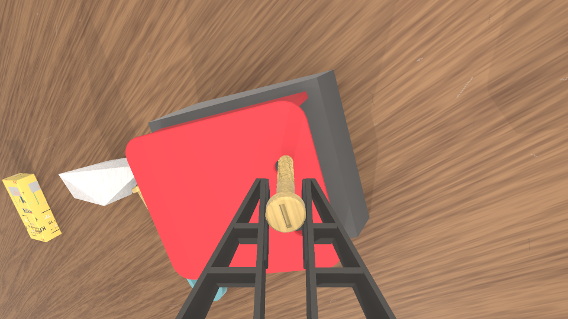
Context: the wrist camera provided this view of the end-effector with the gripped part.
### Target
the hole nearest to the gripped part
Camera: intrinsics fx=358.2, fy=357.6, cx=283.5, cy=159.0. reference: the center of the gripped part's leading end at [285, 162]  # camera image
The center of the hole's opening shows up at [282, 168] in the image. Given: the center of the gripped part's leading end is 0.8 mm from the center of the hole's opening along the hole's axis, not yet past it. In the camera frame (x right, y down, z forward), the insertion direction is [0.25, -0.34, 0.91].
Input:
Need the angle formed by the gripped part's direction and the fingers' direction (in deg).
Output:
39
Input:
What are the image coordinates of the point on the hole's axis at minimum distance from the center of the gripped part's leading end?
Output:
[281, 168]
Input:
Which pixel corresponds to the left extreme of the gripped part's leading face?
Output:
[278, 162]
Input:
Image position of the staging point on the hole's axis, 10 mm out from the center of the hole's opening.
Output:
[275, 177]
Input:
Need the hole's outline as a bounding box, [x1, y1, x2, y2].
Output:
[274, 160, 290, 175]
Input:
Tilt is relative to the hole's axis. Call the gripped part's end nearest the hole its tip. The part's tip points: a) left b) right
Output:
a
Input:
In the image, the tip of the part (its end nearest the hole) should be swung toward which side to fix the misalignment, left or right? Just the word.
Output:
right
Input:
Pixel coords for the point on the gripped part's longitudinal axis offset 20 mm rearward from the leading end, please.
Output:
[285, 183]
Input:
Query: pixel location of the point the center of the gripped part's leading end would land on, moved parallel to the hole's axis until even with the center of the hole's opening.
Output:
[286, 161]
